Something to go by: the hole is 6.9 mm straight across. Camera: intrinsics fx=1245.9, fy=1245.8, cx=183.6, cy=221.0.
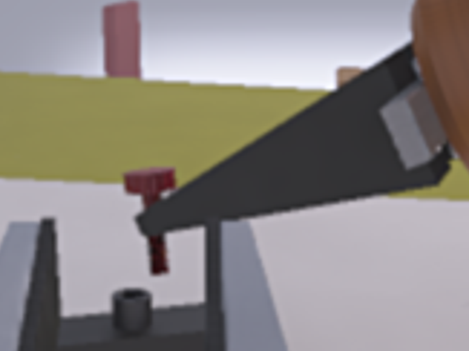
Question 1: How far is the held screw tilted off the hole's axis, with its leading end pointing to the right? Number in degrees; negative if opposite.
4
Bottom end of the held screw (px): [159, 273]
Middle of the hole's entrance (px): [131, 293]
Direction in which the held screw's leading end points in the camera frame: [0.10, 0.98, 0.16]
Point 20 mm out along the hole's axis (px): [128, 224]
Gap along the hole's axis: 6 mm
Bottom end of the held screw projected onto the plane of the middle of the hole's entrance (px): [160, 293]
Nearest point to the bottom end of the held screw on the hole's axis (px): [130, 274]
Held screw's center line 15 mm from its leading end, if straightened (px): [158, 221]
